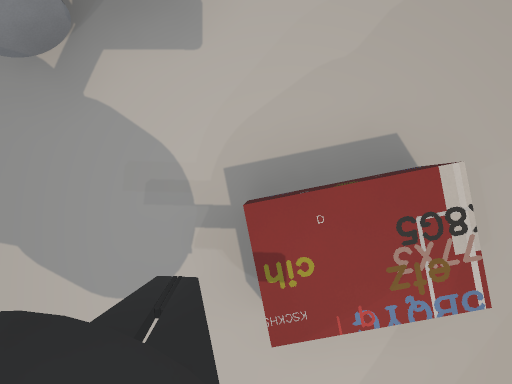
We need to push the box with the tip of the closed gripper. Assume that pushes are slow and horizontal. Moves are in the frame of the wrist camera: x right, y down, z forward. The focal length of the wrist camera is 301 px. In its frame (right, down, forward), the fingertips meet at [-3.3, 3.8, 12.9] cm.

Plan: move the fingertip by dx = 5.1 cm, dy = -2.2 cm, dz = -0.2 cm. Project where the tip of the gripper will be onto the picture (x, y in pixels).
[297, 230]

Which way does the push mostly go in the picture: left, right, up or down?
right

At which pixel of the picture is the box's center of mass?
[353, 246]

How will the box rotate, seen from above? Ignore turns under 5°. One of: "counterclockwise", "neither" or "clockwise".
clockwise

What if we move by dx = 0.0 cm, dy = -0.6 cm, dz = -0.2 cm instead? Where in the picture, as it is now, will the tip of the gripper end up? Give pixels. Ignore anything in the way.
[177, 267]

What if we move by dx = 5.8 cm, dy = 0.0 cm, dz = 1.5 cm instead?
[307, 270]

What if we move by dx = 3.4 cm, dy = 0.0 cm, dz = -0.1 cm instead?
[258, 280]

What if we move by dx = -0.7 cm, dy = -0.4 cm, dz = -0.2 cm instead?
[161, 272]
